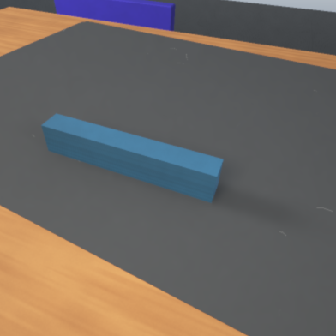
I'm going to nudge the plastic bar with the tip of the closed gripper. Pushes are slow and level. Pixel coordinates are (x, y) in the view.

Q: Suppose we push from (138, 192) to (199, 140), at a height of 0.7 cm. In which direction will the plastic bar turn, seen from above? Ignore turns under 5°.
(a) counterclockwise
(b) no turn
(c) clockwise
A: a
